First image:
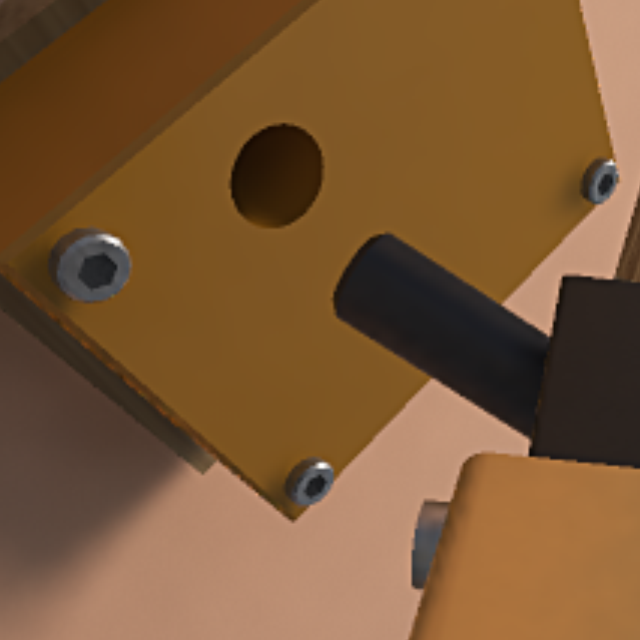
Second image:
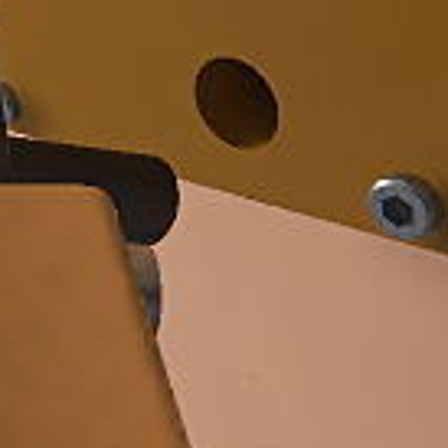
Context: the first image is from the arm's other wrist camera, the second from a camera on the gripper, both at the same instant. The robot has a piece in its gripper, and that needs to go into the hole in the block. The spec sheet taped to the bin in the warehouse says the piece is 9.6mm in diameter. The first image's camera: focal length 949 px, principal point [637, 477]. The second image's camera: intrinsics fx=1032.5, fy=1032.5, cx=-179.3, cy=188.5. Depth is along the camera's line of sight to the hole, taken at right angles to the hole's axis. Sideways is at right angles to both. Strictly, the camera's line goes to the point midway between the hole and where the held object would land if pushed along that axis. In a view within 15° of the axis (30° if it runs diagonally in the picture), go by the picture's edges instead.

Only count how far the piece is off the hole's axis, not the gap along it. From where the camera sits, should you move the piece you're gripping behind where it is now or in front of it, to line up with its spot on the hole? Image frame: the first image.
Behind

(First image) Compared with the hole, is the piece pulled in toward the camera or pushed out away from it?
Pulled in

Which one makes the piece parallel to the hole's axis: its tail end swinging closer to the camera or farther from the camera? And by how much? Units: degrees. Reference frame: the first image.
30.2° closer
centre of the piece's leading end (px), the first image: [355, 270]
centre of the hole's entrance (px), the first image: [278, 177]
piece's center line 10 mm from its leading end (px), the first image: [446, 328]
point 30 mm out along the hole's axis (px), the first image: [478, 299]
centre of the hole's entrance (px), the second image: [234, 103]
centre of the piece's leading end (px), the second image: [153, 201]
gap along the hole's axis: 19.0 mm
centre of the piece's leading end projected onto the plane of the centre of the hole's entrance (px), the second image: [273, 129]
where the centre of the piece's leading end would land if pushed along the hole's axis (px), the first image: [234, 192]
